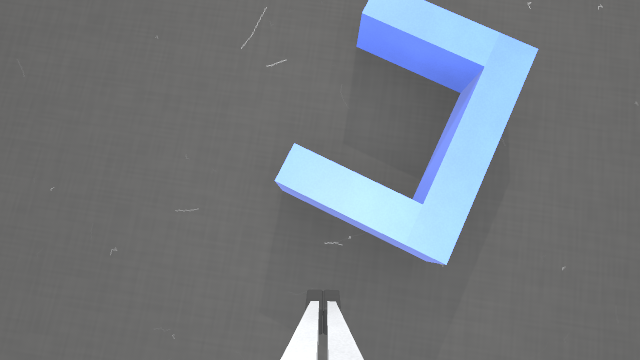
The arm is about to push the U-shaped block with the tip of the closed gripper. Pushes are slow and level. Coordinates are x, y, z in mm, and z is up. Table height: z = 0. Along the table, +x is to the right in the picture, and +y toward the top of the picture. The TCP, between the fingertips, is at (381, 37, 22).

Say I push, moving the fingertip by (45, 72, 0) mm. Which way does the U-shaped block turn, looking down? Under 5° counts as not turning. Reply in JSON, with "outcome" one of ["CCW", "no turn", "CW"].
{"outcome": "no turn"}
